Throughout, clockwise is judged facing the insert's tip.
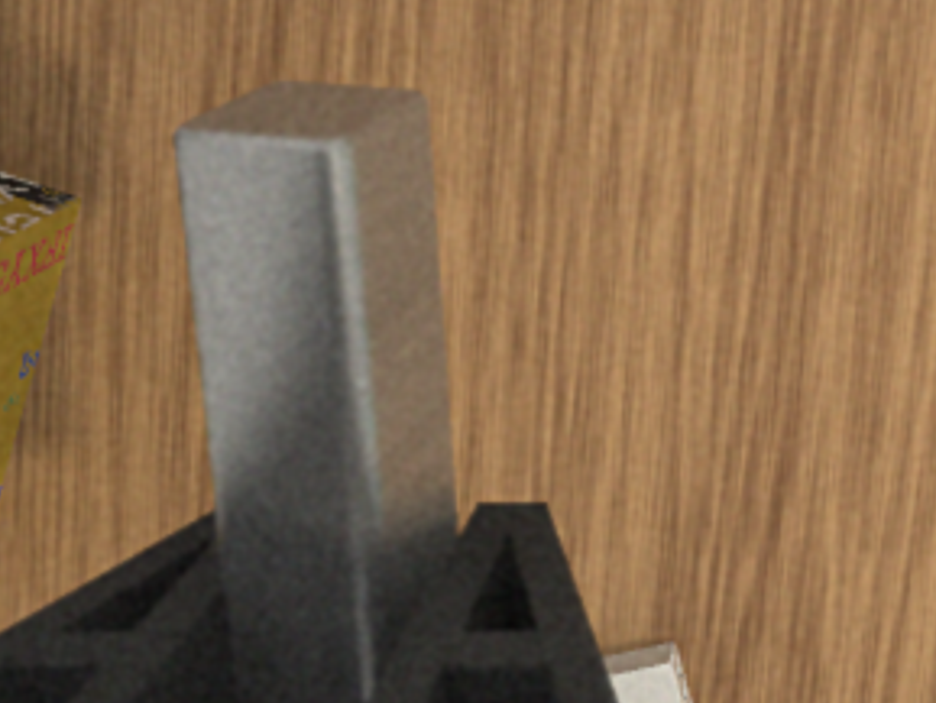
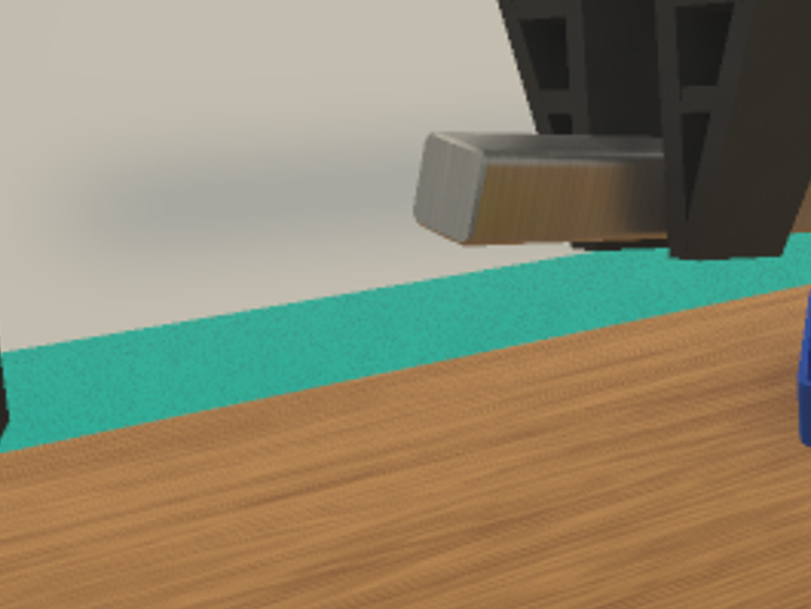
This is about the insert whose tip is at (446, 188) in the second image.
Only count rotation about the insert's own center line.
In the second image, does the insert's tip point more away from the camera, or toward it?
Toward
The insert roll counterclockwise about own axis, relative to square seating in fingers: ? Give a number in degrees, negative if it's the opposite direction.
-14
